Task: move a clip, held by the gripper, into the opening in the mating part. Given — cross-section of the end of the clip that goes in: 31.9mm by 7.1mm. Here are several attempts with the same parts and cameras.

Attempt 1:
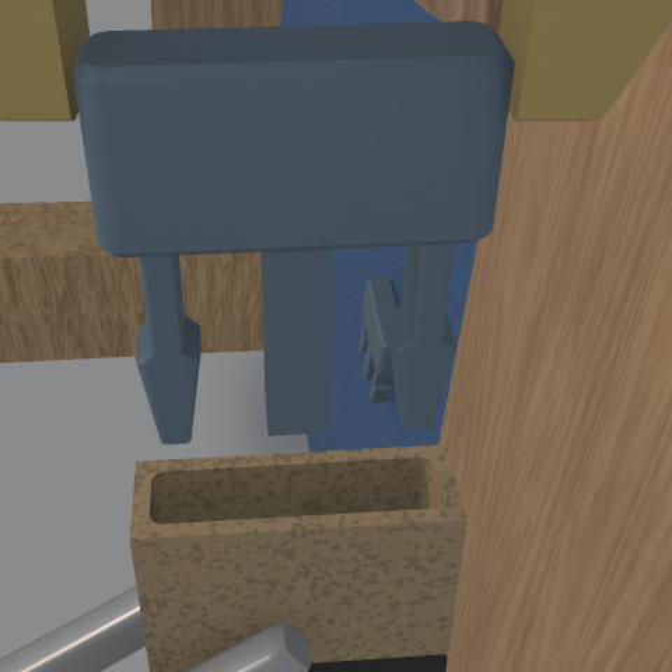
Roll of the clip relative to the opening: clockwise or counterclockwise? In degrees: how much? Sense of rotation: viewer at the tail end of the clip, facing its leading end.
0°

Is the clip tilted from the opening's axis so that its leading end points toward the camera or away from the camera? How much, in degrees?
0°

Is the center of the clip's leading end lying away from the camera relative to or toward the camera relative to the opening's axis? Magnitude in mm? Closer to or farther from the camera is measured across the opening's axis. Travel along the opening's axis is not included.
0 mm

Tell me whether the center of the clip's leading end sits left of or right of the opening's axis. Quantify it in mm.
0 mm

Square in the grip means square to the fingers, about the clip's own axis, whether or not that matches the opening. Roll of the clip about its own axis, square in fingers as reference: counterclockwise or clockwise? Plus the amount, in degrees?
Counterclockwise, 4°
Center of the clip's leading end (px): (296, 415)
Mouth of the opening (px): (296, 489)

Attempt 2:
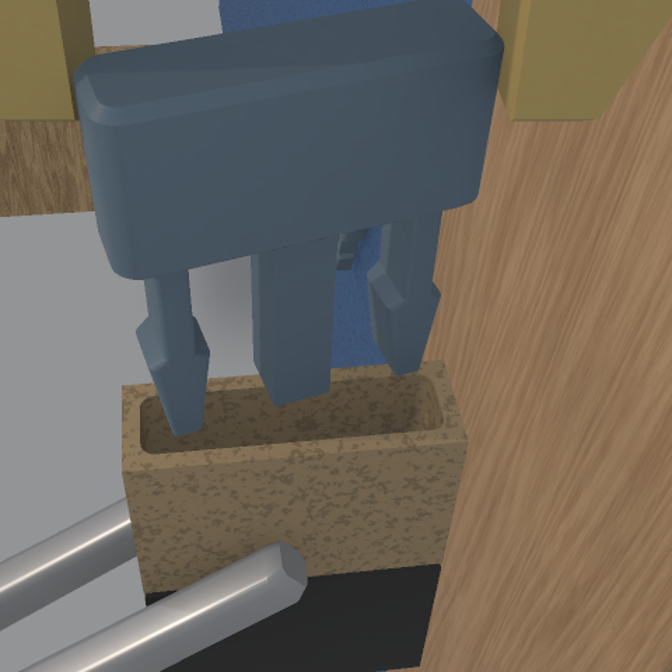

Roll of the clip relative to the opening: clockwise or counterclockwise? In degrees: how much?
Counterclockwise, 13°

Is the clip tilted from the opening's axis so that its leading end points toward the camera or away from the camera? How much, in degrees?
0°

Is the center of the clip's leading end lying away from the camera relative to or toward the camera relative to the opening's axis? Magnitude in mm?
Away, 4 mm

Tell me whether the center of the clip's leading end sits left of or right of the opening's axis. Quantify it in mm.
0 mm

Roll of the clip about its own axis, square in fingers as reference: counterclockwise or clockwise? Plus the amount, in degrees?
Counterclockwise, 21°
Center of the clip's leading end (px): (290, 379)
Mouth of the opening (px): (291, 412)

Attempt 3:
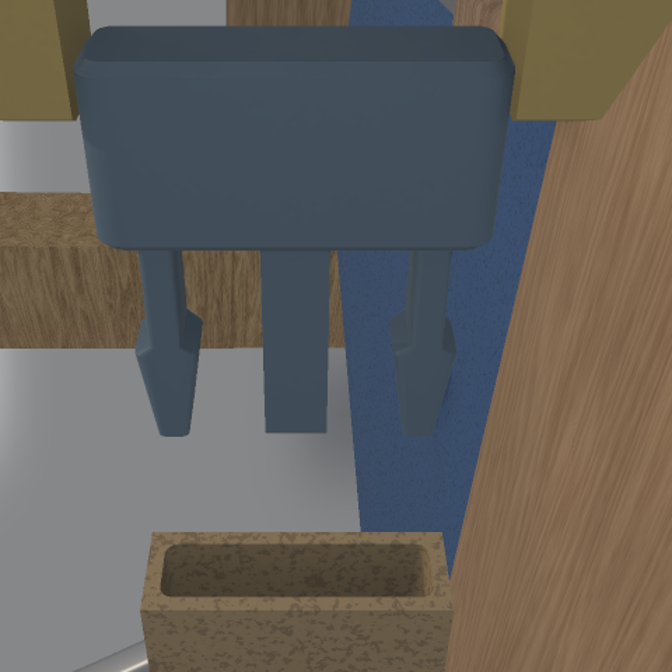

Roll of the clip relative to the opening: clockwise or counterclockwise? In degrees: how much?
0°

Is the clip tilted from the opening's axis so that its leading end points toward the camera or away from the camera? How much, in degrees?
0°

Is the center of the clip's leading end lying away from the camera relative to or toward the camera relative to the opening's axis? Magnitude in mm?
0 mm

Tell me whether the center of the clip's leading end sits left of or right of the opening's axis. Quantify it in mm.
0 mm

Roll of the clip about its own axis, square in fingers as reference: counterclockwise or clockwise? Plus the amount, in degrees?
0°
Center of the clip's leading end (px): (296, 413)
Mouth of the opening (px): (297, 569)

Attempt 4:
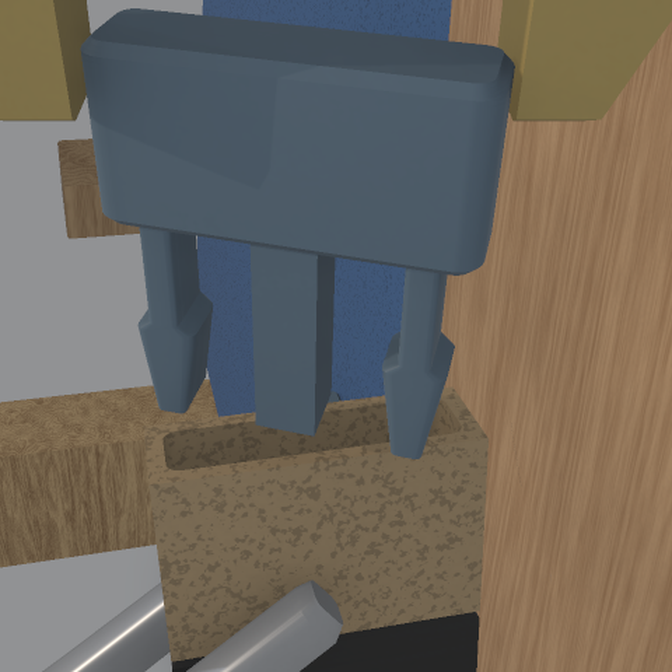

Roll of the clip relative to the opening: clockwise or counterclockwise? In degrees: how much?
Clockwise, 27°

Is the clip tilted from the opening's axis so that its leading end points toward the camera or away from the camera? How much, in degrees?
Away, 12°

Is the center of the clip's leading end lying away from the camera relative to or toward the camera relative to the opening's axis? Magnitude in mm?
Toward, 3 mm

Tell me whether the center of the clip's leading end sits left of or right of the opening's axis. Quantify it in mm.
Left, 2 mm

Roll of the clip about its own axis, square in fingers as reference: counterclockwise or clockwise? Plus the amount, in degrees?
Clockwise, 16°
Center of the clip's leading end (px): (294, 412)
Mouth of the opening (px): (312, 432)

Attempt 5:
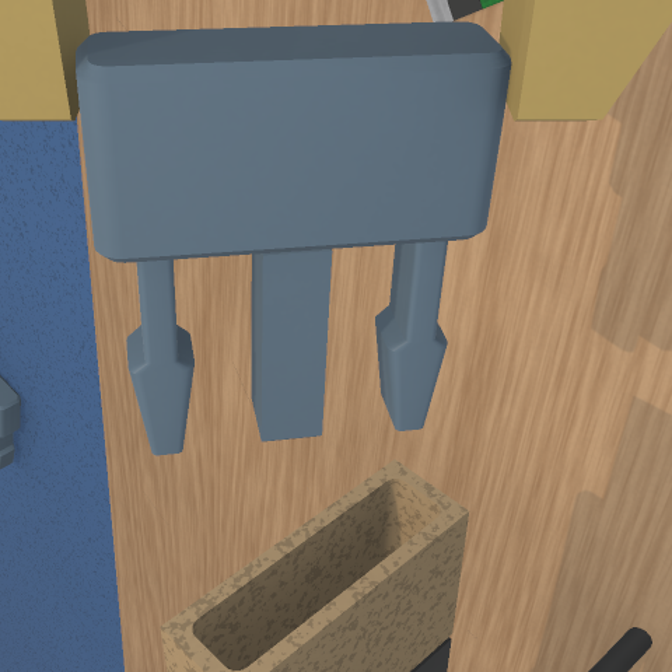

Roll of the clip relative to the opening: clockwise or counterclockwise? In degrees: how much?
Clockwise, 33°

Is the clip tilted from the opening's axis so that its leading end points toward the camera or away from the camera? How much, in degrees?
Toward, 2°

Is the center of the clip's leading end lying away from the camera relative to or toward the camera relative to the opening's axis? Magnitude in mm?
Away, 5 mm

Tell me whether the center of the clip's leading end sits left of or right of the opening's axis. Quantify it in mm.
Left, 4 mm

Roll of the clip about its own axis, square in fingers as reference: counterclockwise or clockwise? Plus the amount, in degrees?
Counterclockwise, 10°
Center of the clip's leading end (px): (285, 420)
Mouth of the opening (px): (323, 565)
